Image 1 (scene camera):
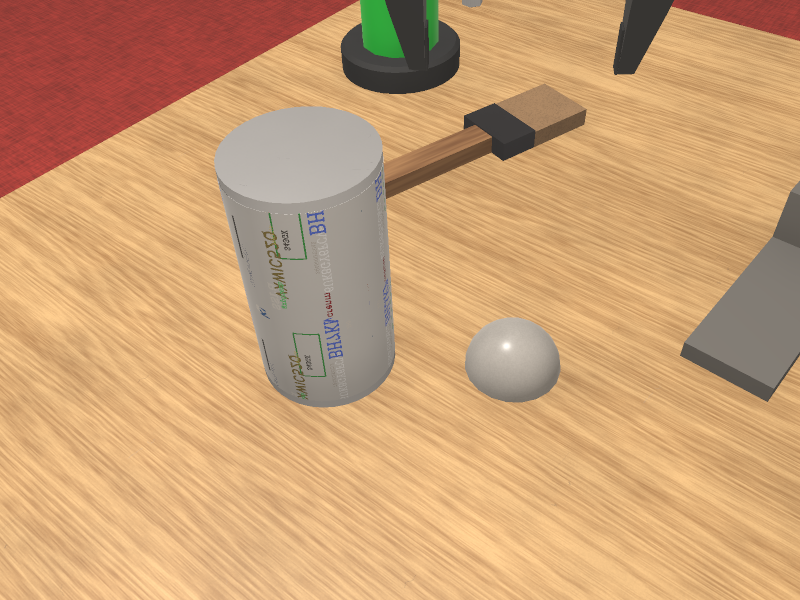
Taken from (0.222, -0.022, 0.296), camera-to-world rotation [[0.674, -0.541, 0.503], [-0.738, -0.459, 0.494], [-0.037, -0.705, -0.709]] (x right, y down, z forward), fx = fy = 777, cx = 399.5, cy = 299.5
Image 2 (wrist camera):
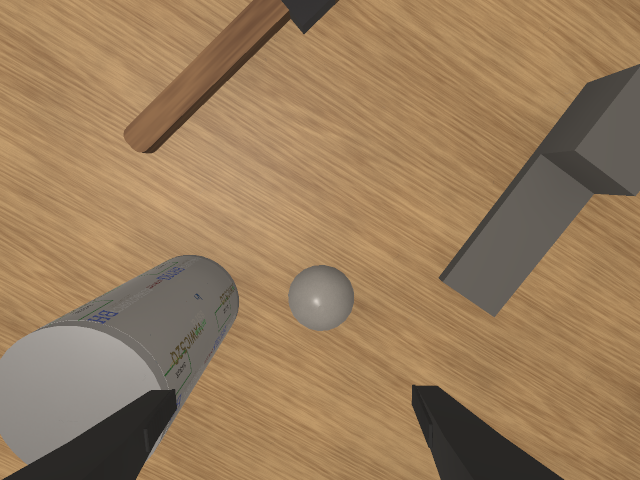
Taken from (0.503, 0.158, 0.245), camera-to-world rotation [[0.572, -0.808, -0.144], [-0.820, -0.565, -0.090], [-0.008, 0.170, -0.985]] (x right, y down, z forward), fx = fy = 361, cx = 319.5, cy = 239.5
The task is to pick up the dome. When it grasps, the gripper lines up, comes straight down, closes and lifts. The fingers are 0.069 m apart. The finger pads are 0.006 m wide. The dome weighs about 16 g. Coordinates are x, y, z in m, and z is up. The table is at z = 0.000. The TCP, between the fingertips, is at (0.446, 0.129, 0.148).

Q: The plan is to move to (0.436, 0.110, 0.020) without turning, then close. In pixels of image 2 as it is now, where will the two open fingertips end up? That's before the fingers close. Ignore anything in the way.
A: (271, 306) and (377, 304)

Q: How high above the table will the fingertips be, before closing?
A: 0.020 m

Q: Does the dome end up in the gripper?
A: No
